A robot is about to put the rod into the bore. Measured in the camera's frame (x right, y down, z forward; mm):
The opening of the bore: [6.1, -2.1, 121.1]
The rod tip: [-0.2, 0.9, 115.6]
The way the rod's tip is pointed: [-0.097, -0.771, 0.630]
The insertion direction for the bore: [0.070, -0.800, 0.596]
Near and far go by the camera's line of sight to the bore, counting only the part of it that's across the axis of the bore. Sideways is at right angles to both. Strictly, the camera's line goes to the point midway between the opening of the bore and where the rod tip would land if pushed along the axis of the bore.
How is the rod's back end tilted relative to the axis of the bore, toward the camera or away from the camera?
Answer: toward
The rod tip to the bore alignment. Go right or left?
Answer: right
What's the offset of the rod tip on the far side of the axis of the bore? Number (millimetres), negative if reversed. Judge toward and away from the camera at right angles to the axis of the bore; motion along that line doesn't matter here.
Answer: -2.5
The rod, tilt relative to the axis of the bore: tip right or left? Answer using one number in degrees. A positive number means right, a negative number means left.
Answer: -9
